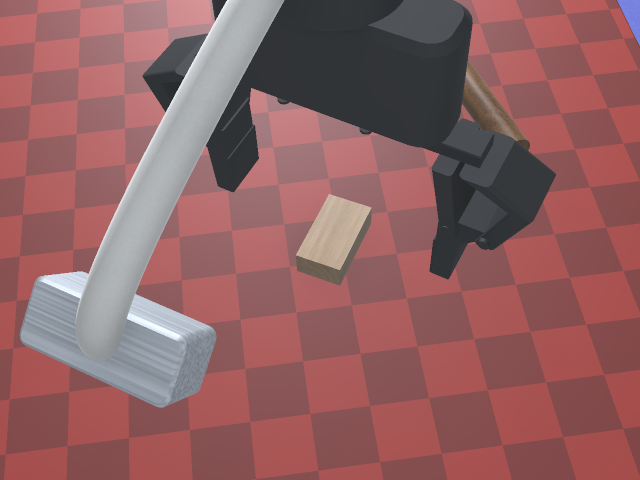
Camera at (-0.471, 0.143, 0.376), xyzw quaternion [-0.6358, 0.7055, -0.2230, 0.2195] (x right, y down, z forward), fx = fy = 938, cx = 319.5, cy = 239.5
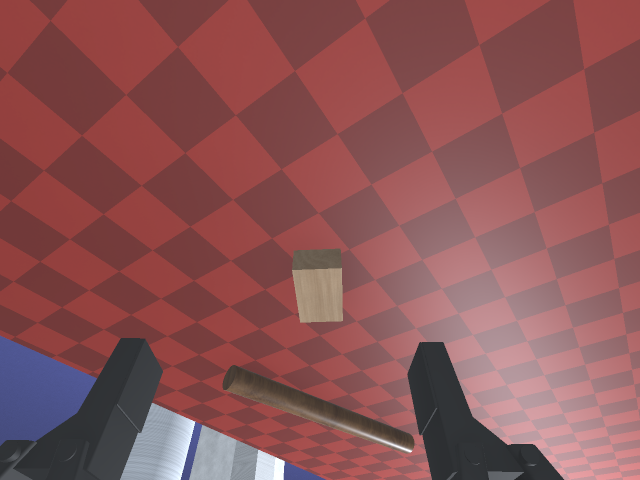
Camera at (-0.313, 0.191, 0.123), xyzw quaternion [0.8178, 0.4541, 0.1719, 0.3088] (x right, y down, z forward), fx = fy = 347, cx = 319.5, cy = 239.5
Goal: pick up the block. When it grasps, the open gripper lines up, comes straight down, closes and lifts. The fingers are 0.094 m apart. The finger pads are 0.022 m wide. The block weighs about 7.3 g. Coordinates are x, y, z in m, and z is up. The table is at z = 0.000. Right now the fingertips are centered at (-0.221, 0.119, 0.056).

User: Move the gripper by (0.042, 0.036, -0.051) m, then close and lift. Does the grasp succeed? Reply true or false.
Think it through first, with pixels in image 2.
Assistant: Open fingertips: (306, 280) and (490, 283)
Their height above the table: 0.005 m
Way in: a finger hits the block at (304, 306).
Answer: false
